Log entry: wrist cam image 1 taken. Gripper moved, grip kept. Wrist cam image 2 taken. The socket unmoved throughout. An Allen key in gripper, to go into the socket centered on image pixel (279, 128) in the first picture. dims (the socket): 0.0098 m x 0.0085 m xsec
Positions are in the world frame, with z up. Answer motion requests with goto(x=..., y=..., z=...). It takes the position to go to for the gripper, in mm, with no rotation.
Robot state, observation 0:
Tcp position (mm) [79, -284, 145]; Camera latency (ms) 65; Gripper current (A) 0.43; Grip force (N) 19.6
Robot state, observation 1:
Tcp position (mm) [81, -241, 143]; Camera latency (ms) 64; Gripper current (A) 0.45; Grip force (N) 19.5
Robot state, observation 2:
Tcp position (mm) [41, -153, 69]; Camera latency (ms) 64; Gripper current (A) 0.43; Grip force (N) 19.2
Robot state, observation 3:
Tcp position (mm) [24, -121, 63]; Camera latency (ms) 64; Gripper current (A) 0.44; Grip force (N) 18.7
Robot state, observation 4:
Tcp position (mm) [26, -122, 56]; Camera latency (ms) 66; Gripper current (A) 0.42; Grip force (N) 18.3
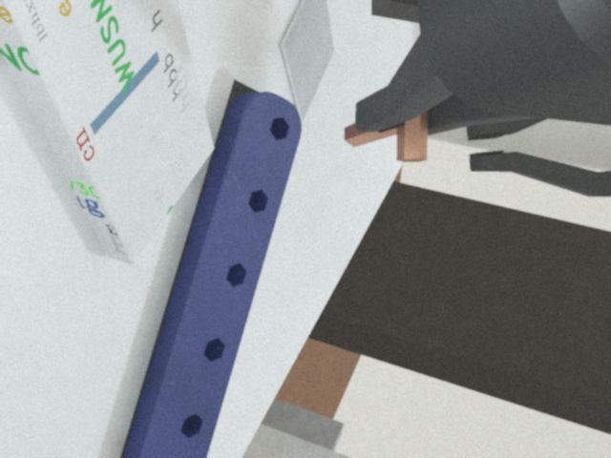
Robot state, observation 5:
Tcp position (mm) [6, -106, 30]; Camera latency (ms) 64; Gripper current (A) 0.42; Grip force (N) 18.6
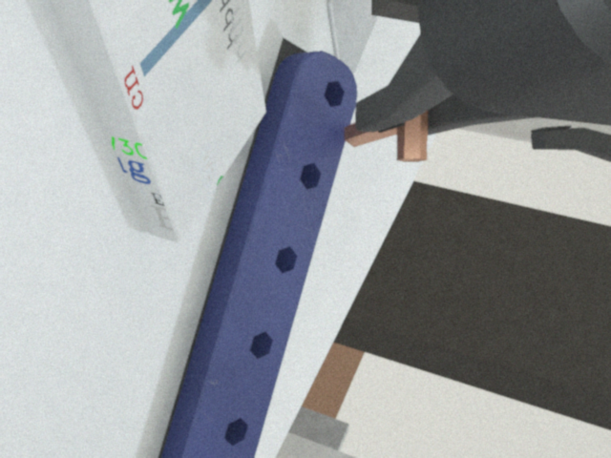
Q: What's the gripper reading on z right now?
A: 30 mm
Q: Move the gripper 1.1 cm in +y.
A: goto(x=6, y=-95, z=30)
